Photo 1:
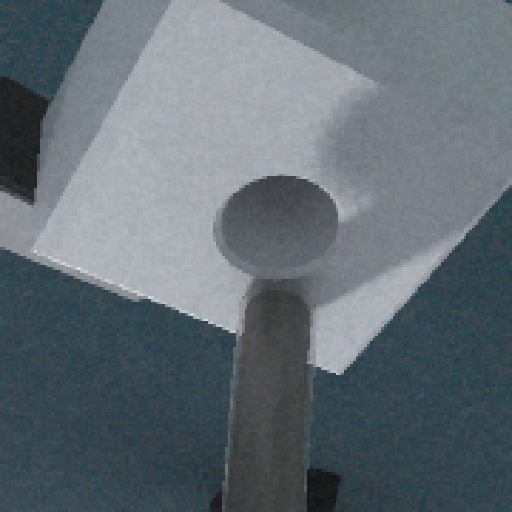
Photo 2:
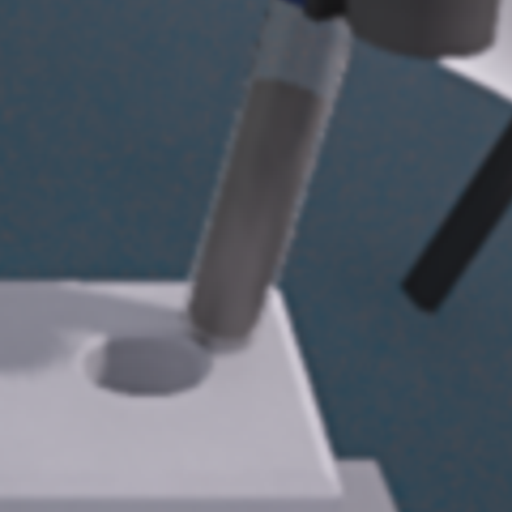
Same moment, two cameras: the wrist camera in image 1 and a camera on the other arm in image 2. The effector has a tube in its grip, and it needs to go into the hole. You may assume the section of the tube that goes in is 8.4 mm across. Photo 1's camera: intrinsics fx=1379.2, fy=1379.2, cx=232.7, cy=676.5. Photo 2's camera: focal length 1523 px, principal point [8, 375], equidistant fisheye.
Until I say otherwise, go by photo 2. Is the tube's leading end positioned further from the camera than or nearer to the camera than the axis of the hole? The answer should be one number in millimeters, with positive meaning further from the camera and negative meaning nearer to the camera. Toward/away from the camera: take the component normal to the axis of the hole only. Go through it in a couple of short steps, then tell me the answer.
Photo 2: tip at [217, 330], hole at [143, 361]
Photo 1: tip at [278, 302], hole at [279, 229]
Let g be the gap along the axis, d the offset away from photo 2's camera, and s the offset to the right in photo 2
s ≈ 7.1 mm
In photo 2 it looks 3.5 mm out along the axis: 0.86 g + 0.51 d - 0.01 s = 3.5
In photo 1 it looks -0.5 mm across the axis (right is positive): 0.76 d - 0.65 s = -0.5
Solving: g = 0.9 mm, d = 5.4 mm
Answer: 5.4
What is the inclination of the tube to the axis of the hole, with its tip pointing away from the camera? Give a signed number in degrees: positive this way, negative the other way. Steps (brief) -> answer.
If it were straight, the tube would be seen about 61° from end-on
It's seen about 64° from end-on
Its rear end leans 64 - 61 = 3° further from the camera, so its tip points nearer to the camera
Answer: -3
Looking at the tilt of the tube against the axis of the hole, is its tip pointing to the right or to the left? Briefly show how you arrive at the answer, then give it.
Tip at [217, 330]
30 mm back along its center line: [301, 50]
If it were straight, that would be at [237, 43]
The difference has a component of 64.9 px to the right
At about 10.87 px/mm, that's 64.9 / 10.87 = 6.0 mm
Its rear end leans asin(6.0 / 30) = 12° that way, so its tip points to the left
Answer: left
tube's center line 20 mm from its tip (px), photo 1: [266, 468]
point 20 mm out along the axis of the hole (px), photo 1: [286, 377]
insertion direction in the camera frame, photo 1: [-0.01, -0.86, 0.51]
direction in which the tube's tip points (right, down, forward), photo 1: [0.07, -0.94, 0.35]
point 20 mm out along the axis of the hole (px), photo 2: [153, 171]
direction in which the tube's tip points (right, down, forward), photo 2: [-0.20, 0.85, 0.49]
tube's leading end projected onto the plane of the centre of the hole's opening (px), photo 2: [217, 338]
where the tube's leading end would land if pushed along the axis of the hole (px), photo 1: [278, 295]
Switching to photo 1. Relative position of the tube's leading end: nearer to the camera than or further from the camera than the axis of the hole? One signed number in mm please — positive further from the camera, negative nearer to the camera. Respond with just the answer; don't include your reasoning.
9.0
